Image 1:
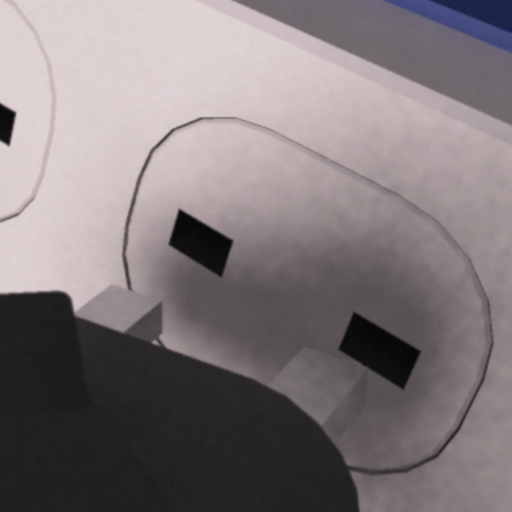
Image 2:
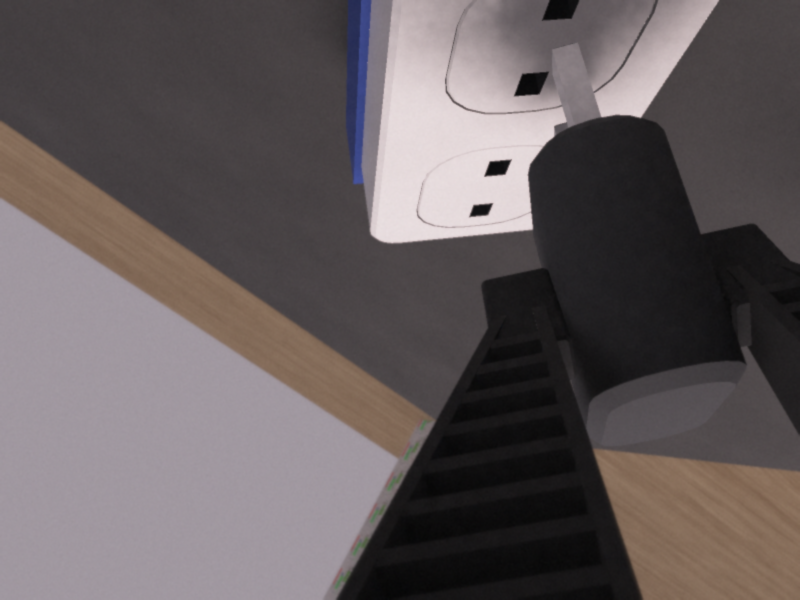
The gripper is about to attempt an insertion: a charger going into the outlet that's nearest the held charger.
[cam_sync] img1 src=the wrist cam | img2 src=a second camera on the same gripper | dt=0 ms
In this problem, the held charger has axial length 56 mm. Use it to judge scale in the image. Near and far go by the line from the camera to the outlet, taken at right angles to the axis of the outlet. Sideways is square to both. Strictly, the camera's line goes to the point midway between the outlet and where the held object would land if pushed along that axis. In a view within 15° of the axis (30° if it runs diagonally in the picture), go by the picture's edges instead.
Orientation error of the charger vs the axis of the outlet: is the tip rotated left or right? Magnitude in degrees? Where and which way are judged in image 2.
3° left

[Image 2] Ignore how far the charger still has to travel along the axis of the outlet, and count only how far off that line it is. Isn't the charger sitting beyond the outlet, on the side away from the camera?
Yes

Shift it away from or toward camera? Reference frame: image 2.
Toward

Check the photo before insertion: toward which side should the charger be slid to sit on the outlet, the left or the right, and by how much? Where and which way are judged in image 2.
The left, 1.1 mm

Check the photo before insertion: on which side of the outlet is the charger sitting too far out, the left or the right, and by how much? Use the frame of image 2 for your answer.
The right, 1.1 mm

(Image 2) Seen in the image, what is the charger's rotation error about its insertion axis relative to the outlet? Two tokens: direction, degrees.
anticlockwise 15

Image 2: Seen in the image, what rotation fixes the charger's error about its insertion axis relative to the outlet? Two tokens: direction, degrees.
clockwise 15

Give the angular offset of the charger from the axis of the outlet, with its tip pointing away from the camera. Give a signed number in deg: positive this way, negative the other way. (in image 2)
3
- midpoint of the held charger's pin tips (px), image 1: x=231, y=337
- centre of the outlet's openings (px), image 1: x=284, y=293
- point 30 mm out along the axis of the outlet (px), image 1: x=117, y=420
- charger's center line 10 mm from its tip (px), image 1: x=181, y=385
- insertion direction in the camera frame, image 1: [0.66, -0.24, 0.71]
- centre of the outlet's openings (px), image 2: x=545, y=47
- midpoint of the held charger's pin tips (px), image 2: x=564, y=96
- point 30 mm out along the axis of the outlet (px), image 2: x=581, y=205
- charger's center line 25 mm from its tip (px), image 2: x=603, y=226
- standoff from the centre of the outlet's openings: 9.6 mm
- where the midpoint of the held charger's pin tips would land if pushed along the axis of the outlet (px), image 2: x=552, y=48
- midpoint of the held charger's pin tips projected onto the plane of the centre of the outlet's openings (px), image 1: x=278, y=302
